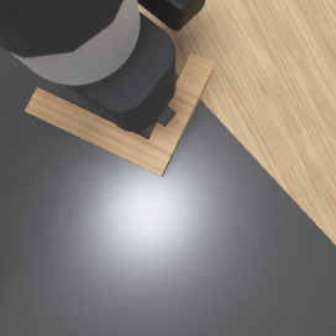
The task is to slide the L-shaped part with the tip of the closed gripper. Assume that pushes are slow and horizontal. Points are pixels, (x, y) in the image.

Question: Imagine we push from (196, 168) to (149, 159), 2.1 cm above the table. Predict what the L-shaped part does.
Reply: It slides, and turns clockwise by about 15° (seen from above).
